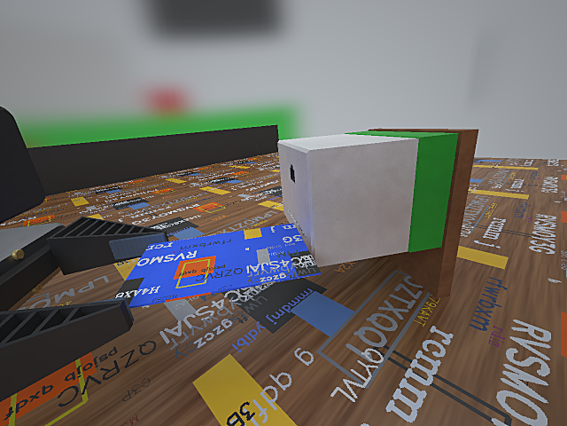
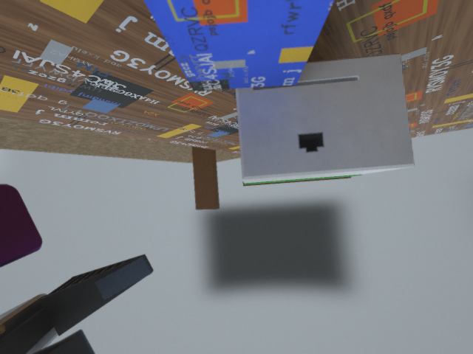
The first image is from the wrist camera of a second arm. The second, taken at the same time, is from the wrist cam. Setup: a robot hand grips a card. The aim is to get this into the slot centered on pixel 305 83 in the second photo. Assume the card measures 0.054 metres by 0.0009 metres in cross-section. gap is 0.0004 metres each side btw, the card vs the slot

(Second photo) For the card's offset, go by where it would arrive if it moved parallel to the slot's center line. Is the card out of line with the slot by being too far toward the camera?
Yes
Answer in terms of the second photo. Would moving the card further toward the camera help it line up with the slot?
No
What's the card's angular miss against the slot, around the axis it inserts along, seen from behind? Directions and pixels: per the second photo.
2 degrees clockwise
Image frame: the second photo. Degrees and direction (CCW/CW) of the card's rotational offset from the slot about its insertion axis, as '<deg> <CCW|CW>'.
2 CW
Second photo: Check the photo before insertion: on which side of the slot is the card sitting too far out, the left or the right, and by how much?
The left, 30.6 mm
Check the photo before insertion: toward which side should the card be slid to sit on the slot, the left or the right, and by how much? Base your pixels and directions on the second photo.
The right, 30.6 mm
